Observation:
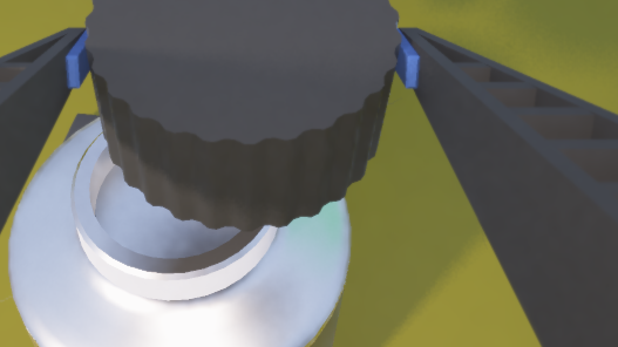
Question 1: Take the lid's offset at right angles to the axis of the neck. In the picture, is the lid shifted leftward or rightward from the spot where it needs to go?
It's shifted rightward.

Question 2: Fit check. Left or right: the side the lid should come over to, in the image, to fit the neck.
Left

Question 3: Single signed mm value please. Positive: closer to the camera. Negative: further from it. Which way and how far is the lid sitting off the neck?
5.1

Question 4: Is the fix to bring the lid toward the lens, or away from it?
Away from the lens, 5.1 mm.
